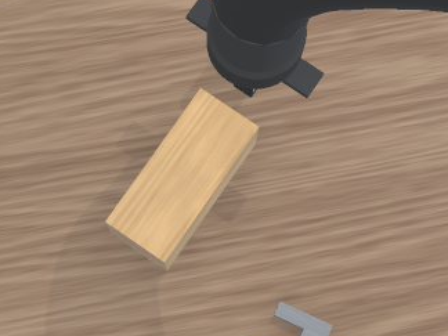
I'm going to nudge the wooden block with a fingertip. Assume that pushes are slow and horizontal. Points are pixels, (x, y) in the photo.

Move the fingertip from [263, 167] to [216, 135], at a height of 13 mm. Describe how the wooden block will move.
It slides, and turns counterclockwise by about 30° (seen from above).
